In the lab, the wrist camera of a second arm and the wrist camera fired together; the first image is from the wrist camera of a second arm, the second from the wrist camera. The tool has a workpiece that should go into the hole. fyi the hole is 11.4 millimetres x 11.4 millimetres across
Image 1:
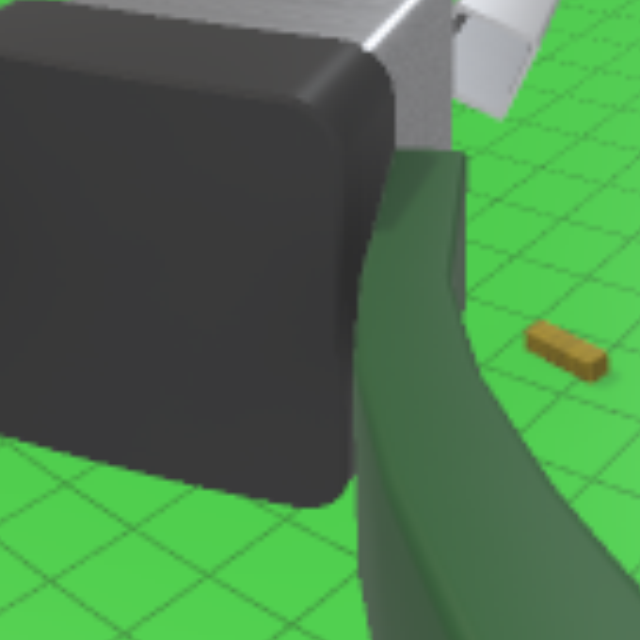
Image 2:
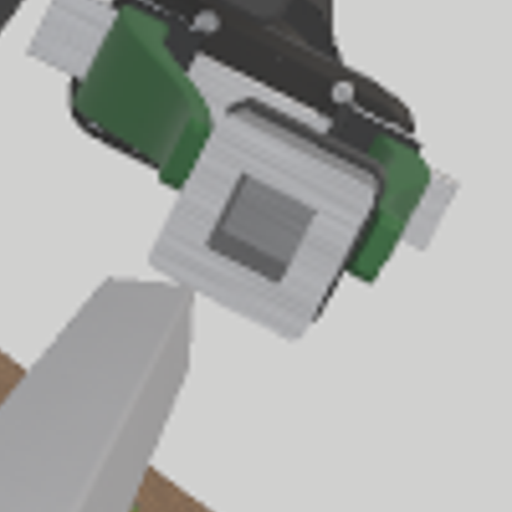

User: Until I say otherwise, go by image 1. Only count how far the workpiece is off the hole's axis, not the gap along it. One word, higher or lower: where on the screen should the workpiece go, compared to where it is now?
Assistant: higher

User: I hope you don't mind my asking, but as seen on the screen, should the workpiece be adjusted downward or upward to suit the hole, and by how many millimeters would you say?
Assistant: Upward, 9.6 mm

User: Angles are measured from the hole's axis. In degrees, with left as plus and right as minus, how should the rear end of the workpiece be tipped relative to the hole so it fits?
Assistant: -3°

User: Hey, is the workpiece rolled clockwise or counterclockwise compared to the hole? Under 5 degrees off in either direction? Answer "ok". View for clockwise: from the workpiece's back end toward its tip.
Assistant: Counterclockwise

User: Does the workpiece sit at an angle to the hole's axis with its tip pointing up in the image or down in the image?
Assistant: Up

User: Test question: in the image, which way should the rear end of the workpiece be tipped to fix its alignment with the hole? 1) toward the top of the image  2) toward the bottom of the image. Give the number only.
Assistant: 1

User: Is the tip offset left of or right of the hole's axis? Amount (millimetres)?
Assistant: Right, 4.6 mm
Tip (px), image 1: [479, 61]
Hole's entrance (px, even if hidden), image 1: [300, 108]
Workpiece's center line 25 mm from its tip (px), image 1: [512, 4]
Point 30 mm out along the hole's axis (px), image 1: [404, 3]
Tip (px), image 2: [145, 325]
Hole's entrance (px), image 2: [260, 228]
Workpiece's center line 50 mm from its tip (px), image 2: [59, 470]
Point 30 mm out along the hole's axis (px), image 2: [236, 257]
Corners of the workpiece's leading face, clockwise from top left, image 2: [103, 276], [194, 285], [188, 374], [98, 365]
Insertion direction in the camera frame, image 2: [0.03, 0.07, 1.00]
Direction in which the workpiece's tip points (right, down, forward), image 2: [0.00, 0.02, 1.00]
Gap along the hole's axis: 42.1 mm
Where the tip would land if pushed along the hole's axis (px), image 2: [197, 272]
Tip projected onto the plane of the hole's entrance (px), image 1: [362, 227]
